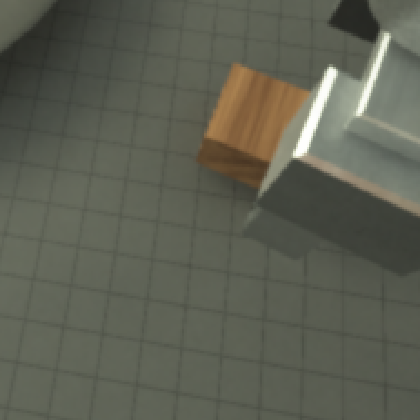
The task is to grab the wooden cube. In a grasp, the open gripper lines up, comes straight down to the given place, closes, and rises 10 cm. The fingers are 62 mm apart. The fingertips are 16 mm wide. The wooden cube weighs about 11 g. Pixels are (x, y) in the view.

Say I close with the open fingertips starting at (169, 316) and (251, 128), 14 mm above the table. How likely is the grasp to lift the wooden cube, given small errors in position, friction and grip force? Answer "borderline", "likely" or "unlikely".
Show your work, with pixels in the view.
Way in: a finger hits the wooden cube at (238, 99).
Answer: unlikely
